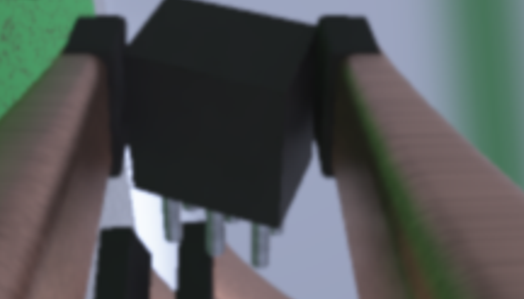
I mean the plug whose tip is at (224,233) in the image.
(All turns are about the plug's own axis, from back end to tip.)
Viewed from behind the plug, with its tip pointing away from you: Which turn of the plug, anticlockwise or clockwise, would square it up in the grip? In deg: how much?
21° anticlockwise
